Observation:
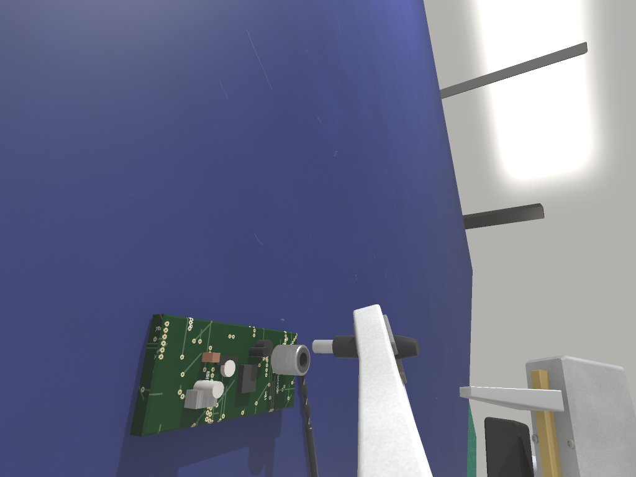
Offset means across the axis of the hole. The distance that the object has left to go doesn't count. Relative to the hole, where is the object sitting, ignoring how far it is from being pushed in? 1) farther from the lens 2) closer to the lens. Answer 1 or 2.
1
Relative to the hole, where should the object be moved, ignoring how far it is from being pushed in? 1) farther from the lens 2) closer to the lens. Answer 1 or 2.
2
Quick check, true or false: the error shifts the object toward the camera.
False
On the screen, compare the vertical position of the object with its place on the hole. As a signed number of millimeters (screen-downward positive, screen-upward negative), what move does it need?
+5.5 mm
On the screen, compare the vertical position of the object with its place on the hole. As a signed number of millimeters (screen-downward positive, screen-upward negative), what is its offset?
-5.5 mm
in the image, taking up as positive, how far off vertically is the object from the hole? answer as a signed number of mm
+5.5 mm
